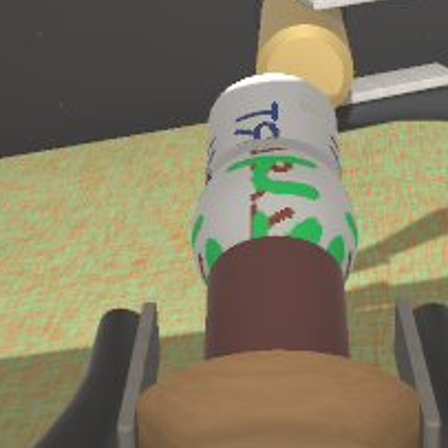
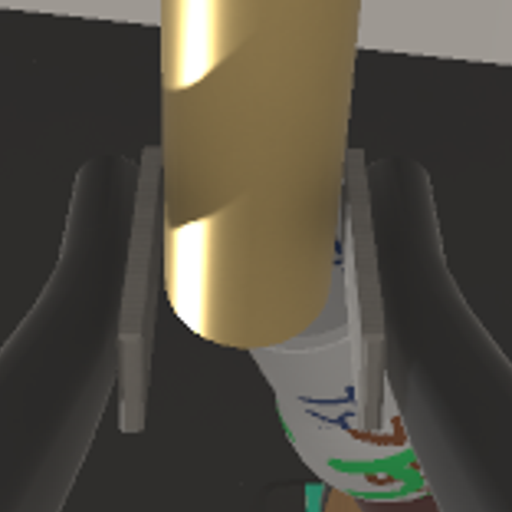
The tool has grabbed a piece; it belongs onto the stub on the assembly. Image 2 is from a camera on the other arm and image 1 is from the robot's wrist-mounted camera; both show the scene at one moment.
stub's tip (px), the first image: x=304, y=75
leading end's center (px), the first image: x=272, y=124
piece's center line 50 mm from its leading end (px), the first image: x=276, y=332
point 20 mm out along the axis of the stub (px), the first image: x=306, y=106
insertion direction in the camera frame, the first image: [0.03, -0.36, 0.93]
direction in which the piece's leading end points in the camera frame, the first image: [0.00, -0.68, 0.74]
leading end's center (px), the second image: x=312, y=261
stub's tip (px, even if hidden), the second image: x=247, y=286
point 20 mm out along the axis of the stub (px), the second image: x=243, y=383
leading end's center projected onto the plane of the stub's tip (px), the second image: x=314, y=238
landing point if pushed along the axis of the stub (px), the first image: x=272, y=117

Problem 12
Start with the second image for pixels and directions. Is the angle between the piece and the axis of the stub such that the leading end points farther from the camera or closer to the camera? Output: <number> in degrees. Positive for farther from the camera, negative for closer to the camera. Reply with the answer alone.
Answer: -2

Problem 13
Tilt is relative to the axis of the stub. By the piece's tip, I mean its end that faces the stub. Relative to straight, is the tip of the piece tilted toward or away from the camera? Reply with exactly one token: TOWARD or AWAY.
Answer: TOWARD

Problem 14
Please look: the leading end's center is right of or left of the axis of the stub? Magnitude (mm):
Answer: right, 7.3 mm

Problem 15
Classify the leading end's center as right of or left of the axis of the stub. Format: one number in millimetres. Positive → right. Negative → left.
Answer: 7.3

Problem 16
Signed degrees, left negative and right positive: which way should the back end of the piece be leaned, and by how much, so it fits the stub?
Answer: -21°

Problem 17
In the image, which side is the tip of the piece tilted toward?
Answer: Left

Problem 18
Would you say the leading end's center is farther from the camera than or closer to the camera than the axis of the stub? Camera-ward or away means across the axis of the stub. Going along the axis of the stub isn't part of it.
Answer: farther
